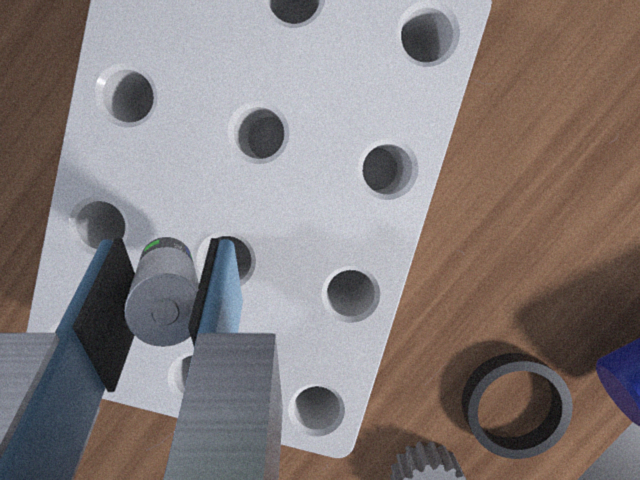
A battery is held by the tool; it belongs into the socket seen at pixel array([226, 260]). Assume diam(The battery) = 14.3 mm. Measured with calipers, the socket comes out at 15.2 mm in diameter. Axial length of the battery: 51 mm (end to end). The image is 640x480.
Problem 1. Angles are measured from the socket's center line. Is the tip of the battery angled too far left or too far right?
Too far left

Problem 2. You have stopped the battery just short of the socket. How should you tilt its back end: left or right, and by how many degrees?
Left, 17°

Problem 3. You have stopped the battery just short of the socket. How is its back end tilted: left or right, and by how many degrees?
Right, 17°

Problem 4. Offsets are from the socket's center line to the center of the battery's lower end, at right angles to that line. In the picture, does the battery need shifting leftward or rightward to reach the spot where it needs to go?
It needs shifting rightward.

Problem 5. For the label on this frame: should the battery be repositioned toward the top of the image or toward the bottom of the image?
Bottom

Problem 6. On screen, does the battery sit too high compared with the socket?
Yes

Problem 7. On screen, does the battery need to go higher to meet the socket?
No
